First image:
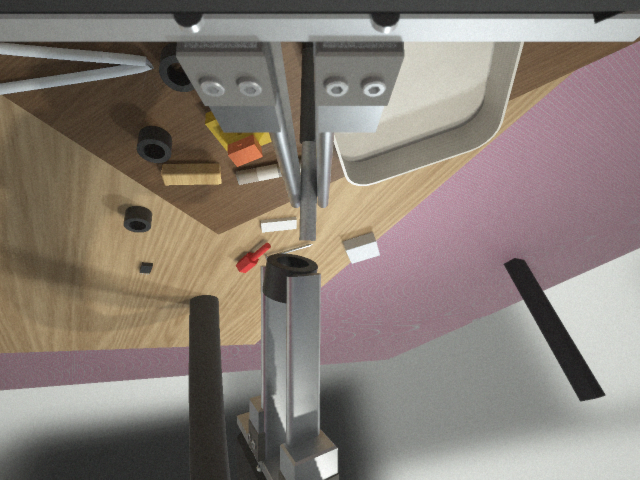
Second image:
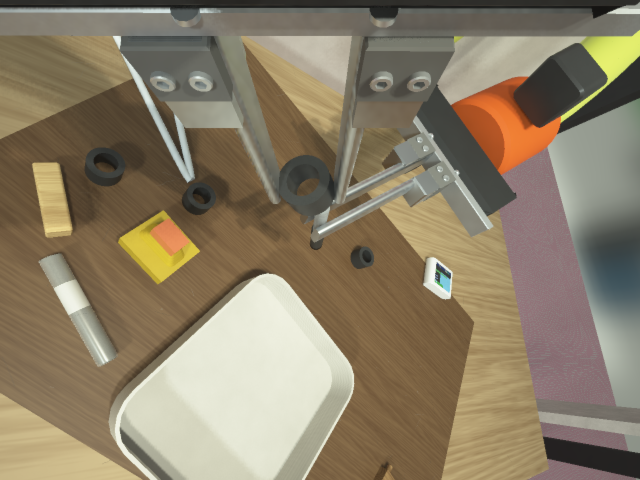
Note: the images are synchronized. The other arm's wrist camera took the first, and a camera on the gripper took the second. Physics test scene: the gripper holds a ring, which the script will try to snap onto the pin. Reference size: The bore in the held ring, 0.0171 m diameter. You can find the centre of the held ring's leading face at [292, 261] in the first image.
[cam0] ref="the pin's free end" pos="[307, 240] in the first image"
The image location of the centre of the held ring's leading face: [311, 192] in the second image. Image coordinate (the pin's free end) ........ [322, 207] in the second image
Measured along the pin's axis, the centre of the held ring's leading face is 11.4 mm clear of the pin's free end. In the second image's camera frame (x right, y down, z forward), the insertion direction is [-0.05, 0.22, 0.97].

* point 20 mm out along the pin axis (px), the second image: [325, 195]
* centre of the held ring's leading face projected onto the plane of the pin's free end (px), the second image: [311, 199]
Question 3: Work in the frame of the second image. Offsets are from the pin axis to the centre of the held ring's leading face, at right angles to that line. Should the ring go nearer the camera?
Yes
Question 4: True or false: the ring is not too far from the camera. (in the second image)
False
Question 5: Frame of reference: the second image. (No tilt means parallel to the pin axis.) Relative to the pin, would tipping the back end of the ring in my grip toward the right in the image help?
Yes
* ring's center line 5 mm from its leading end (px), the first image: [291, 270]
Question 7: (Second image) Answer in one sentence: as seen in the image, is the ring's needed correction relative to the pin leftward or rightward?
Its needed correction is rightward.
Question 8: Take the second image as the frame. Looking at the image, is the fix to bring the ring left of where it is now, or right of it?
The fix is to bring it right.
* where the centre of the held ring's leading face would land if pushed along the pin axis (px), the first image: [293, 240]
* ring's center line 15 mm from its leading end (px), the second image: [304, 181]
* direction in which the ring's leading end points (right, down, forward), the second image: [0.22, 0.23, 0.95]
